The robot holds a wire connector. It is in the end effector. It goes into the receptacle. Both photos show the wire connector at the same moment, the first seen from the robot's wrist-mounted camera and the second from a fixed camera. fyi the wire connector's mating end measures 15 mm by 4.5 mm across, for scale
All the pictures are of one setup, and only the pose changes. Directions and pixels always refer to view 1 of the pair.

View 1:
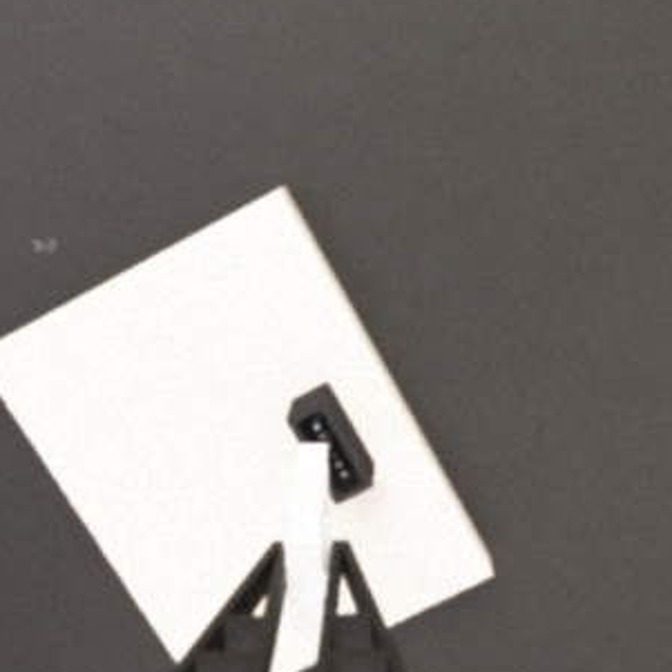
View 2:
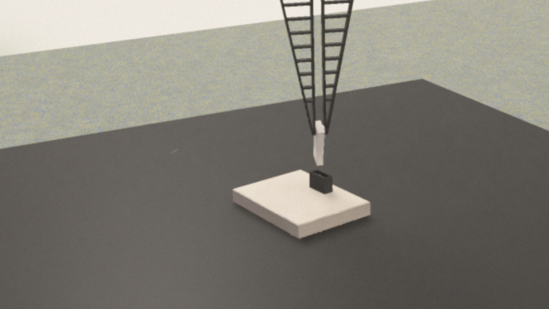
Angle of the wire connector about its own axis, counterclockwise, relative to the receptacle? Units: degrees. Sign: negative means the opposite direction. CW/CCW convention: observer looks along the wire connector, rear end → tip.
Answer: -28
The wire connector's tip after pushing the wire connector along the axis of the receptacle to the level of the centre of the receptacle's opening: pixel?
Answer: [319, 459]

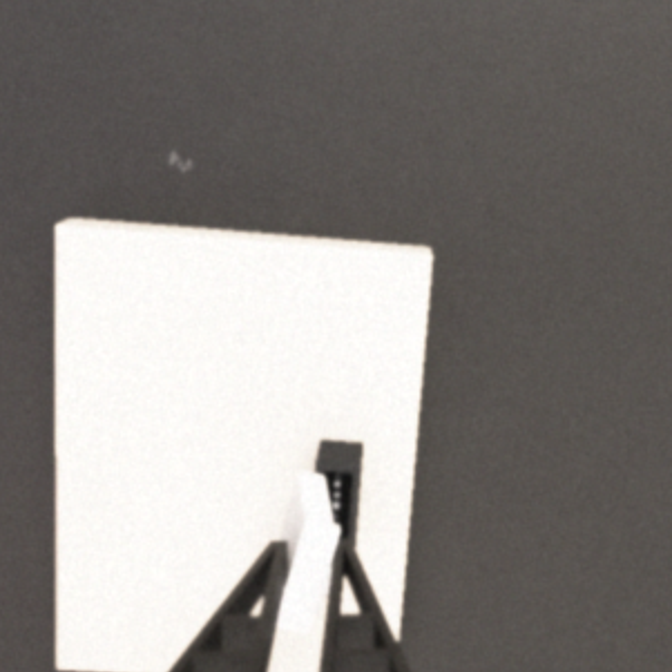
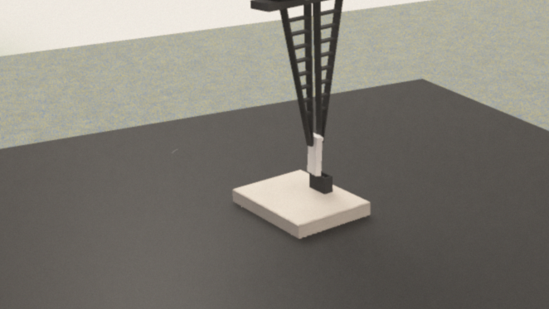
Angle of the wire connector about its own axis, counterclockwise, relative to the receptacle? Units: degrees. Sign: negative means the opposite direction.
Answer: -13
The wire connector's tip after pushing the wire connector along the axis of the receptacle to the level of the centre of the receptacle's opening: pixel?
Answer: [300, 510]

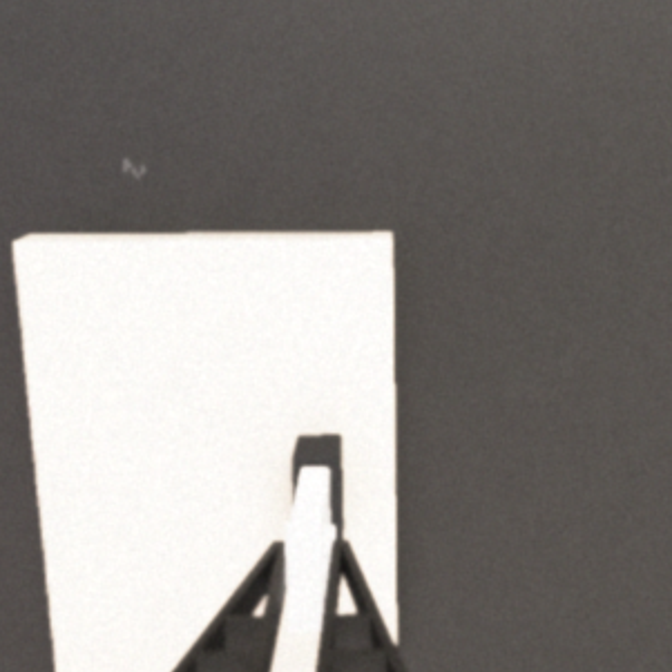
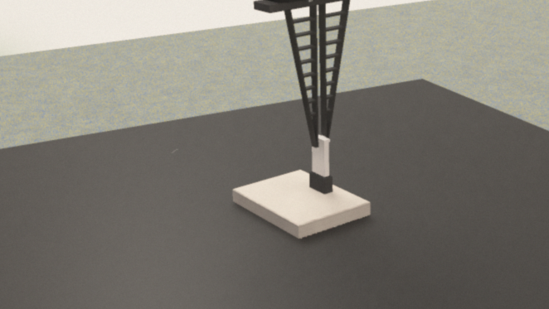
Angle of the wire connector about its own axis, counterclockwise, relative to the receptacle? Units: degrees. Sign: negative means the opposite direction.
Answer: 0
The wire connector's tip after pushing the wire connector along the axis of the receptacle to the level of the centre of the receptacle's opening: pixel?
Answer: [316, 508]

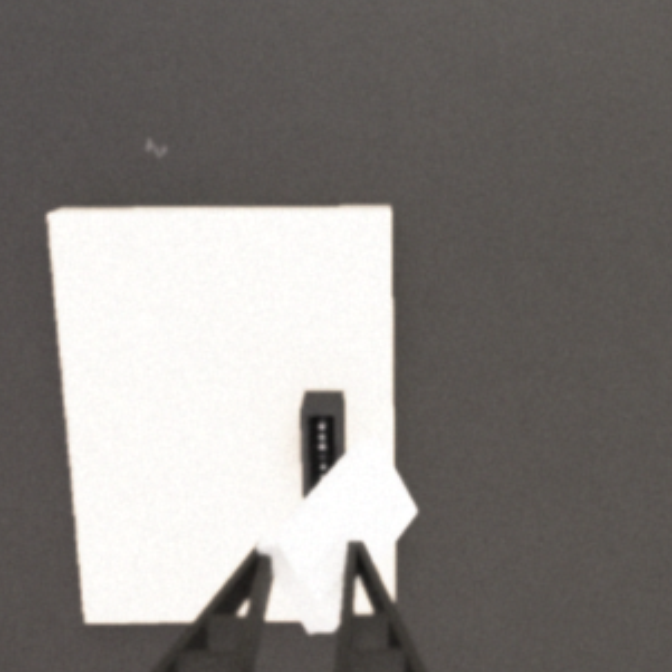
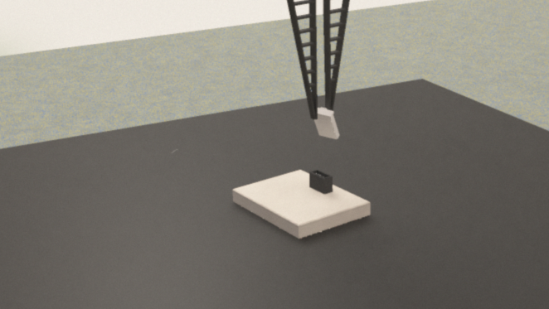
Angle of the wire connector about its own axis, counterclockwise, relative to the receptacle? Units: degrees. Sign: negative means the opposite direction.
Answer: 24
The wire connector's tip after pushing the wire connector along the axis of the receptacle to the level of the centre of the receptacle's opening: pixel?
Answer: [388, 429]

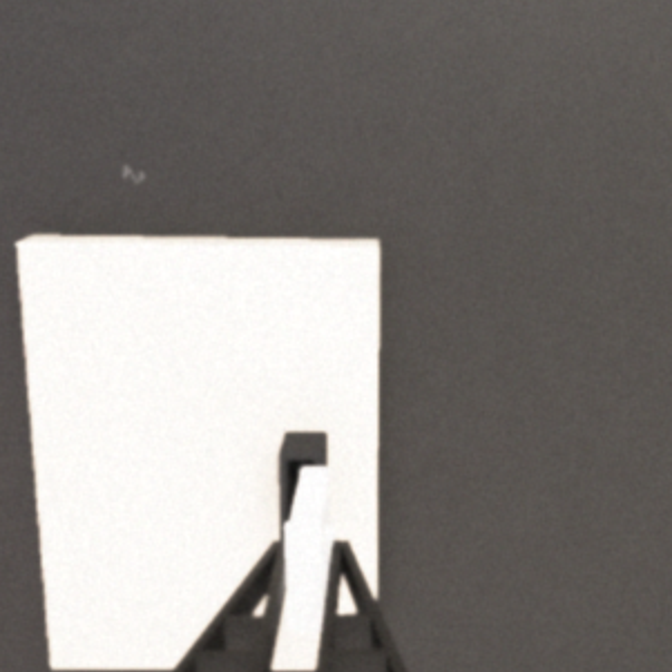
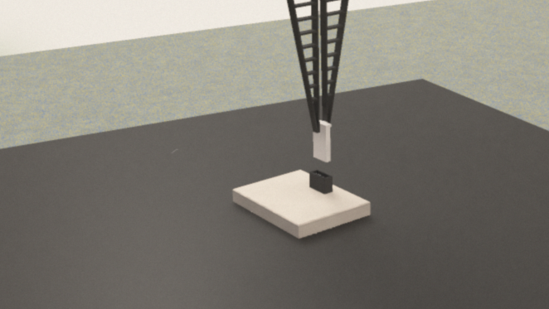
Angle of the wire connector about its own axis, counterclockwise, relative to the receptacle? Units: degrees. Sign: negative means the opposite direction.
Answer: 1
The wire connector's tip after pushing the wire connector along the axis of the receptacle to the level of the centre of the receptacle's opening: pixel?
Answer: [320, 488]
